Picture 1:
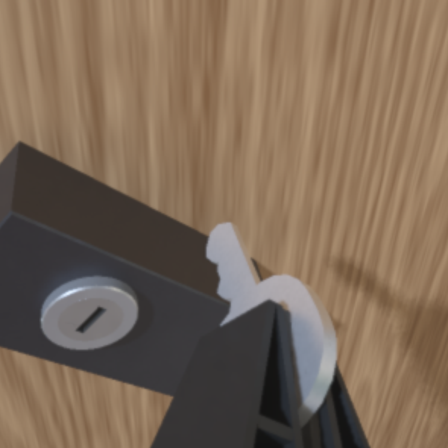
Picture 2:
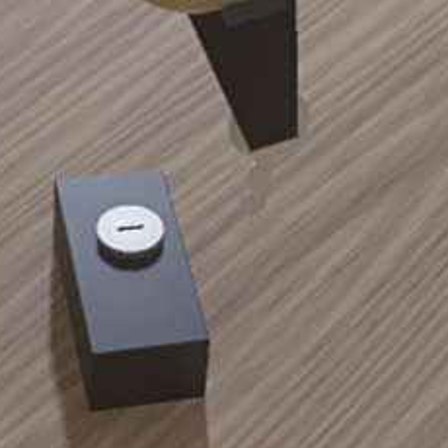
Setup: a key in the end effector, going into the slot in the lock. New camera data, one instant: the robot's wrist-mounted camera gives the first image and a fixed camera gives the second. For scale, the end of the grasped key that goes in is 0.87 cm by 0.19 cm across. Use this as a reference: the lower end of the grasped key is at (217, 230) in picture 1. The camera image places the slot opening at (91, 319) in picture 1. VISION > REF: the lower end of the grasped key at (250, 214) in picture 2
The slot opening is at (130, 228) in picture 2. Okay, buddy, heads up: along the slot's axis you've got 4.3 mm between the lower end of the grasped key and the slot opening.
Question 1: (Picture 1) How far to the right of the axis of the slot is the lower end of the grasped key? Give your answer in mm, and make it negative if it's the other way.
30.2
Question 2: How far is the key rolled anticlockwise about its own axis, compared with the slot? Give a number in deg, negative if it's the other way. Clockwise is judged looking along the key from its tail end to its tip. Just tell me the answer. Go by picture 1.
0
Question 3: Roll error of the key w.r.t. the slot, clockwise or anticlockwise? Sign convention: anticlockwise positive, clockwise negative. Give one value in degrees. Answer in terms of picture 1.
0
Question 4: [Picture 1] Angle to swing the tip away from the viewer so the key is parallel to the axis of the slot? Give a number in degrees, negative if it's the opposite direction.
-9
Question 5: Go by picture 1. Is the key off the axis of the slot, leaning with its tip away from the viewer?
Yes
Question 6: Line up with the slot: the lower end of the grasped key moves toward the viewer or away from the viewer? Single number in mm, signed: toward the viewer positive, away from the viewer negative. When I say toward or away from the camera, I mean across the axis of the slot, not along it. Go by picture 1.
-24.7
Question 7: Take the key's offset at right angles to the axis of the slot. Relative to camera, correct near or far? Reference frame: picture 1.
Far
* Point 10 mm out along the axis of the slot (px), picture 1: (92, 356)
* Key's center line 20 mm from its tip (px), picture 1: (239, 291)
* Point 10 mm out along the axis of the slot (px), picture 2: (131, 205)
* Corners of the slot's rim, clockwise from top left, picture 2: (115, 227), (143, 224), (144, 229), (116, 232)
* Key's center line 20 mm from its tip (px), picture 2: (260, 164)
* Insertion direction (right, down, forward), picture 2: [-0.12, 0.82, 0.56]
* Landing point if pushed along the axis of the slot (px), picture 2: (249, 223)
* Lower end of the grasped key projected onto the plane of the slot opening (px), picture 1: (213, 217)
